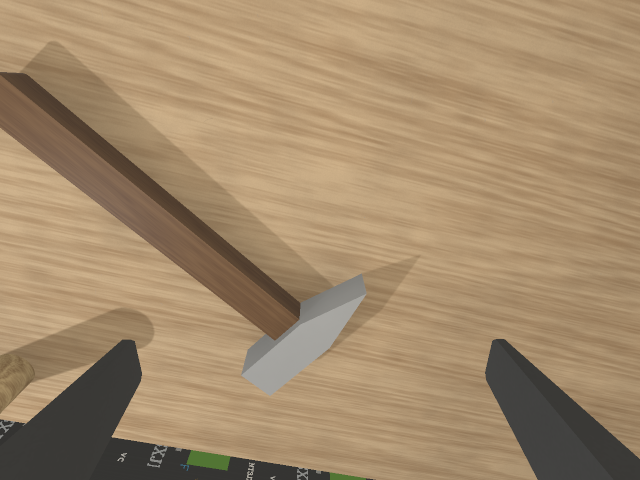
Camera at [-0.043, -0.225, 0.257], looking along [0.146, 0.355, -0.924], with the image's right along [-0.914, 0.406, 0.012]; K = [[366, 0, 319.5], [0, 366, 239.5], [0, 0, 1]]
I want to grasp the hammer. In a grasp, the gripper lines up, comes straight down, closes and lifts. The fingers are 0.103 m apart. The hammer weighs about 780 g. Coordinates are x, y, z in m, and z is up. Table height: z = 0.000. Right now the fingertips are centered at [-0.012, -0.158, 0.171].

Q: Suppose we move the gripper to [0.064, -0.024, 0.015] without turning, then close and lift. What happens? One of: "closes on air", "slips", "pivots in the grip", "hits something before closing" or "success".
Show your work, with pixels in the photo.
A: Open fingertips: [237, 378] and [358, 377]
Their height above the table: 0.015 m
Way in: clear.
The fingers overlap it by 0.016 m from their tips.
They meet a corner or a slope.
That's too steep for friction to hold.
Answer: slips

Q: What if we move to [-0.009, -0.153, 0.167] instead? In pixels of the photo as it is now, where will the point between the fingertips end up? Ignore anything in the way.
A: [312, 365]

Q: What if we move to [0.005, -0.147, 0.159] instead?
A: [282, 376]

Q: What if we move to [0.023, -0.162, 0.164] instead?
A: [209, 371]

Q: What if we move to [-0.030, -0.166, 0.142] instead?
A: [350, 268]
